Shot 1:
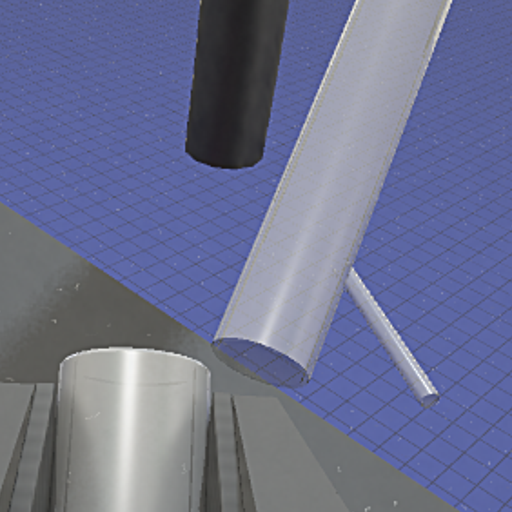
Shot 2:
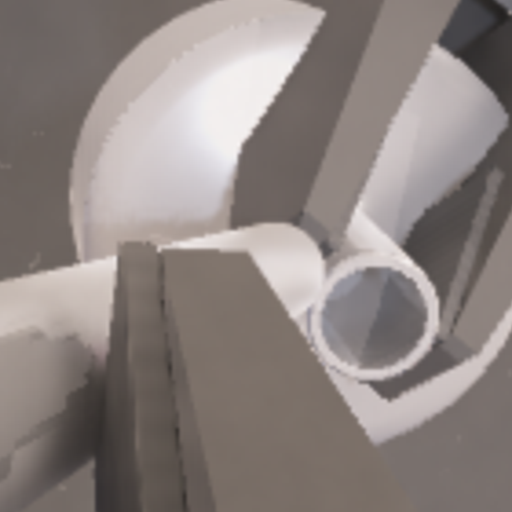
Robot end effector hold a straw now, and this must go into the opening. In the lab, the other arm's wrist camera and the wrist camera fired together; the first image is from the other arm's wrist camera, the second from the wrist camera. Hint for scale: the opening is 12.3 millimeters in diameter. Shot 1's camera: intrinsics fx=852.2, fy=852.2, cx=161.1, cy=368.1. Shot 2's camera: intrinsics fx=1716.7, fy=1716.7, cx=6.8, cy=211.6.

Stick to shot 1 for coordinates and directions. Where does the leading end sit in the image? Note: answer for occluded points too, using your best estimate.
(259,363)

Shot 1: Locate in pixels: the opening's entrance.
(135,368)

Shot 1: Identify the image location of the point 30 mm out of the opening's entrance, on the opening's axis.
(149,107)

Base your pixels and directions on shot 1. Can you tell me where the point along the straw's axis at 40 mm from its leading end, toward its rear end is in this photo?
(375,72)

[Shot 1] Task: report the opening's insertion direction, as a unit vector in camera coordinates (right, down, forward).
[-0.04, 0.96, -0.26]

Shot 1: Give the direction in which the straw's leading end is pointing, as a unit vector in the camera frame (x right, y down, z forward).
[-0.38, 0.87, -0.30]

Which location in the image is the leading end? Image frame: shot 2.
(274,271)

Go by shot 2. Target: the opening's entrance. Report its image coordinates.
(373,318)

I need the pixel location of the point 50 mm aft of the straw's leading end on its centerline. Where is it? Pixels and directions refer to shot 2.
(199,304)

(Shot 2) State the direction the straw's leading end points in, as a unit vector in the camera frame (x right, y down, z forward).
[0.28, -0.02, 0.96]

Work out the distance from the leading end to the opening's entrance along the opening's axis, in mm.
2 mm

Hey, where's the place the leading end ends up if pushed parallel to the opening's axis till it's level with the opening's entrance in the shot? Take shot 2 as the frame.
(271,266)

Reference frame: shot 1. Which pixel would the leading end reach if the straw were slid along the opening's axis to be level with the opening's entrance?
(259,382)

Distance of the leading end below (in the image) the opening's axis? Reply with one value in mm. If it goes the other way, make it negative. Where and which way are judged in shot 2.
-6

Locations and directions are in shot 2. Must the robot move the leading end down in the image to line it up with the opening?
yes

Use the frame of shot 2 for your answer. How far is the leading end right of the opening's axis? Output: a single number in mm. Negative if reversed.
-12

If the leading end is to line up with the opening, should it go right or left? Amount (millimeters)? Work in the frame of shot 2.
right, 12 mm

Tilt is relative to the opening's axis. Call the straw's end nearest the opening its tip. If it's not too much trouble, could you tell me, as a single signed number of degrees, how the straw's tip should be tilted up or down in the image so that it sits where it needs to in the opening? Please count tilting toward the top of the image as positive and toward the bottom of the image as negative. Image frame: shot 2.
+11°

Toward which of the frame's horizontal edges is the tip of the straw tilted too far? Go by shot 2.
Toward the bottom edge

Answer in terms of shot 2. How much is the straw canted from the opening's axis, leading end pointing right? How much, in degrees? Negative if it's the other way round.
17

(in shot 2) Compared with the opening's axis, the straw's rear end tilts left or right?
left

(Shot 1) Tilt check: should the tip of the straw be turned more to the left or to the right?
right

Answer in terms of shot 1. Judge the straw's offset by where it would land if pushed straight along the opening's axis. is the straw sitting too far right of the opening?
yes

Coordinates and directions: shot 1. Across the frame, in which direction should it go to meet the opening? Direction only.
left
